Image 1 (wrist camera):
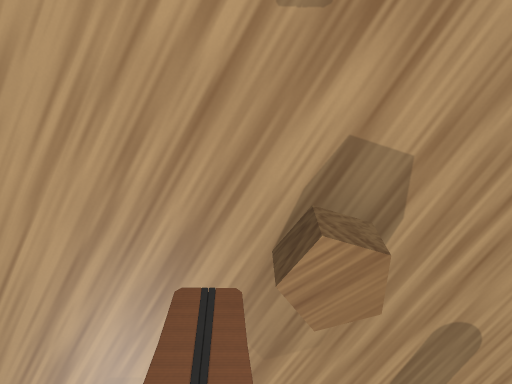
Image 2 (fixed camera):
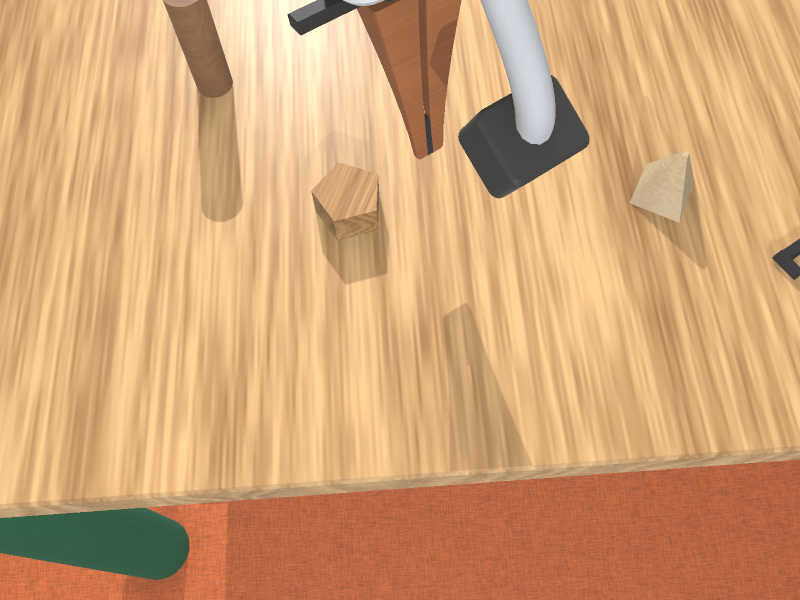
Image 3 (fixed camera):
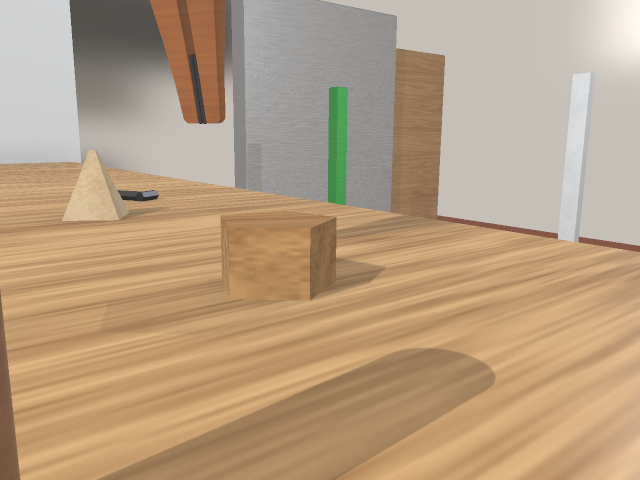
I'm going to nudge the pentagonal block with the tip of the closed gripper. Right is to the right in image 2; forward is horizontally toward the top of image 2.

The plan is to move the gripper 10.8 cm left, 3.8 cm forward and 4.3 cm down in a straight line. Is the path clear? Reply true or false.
true
